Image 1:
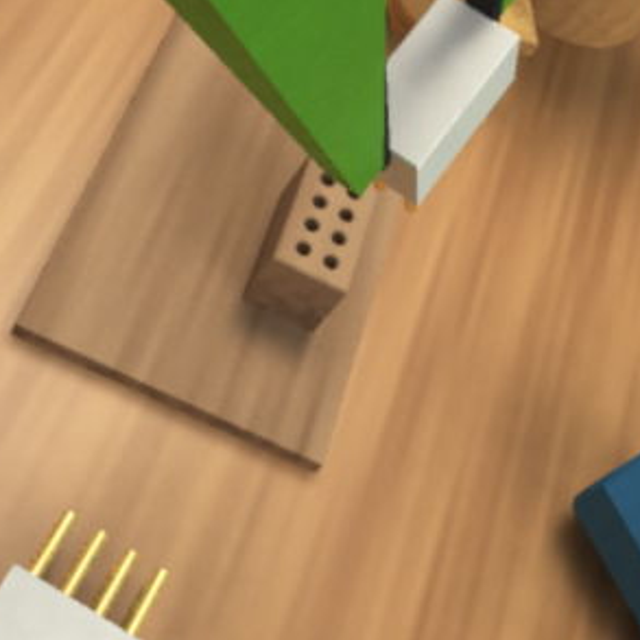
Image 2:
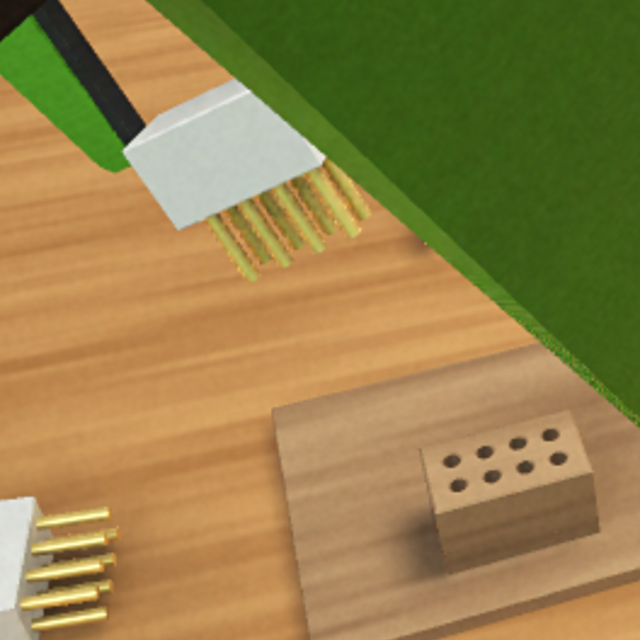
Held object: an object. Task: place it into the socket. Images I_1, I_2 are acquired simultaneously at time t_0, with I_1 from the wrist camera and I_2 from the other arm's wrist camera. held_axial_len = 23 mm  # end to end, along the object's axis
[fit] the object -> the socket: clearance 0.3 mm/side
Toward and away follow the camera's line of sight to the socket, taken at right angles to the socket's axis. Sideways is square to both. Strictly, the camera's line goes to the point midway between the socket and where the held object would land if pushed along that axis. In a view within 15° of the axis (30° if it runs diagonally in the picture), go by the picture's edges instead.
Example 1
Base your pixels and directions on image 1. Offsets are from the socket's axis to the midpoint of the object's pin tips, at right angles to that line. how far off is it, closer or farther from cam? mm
closer, 19.0 mm
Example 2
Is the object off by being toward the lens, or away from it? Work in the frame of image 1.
Toward the lens, 19.0 mm.
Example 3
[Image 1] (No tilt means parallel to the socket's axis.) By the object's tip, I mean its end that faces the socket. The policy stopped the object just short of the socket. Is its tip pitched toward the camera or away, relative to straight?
Its tip is pitched away from the camera.
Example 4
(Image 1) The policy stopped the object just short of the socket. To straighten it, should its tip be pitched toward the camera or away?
Its tip should be pitched toward the camera.
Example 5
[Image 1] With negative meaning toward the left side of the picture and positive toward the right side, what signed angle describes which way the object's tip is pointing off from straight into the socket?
+15°
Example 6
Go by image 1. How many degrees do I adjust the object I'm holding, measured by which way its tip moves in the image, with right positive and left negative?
-15°
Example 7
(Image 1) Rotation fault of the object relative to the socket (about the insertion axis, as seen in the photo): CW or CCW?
CW
